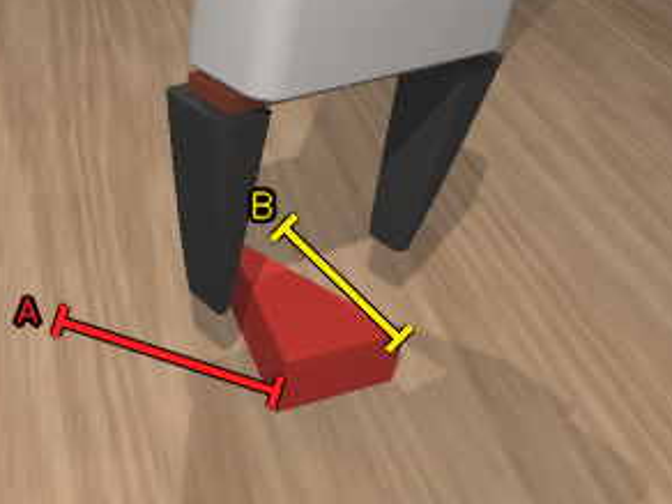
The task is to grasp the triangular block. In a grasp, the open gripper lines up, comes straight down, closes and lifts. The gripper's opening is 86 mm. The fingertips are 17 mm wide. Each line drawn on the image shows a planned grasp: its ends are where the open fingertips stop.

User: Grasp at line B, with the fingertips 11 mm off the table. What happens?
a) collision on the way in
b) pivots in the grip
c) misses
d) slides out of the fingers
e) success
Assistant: a
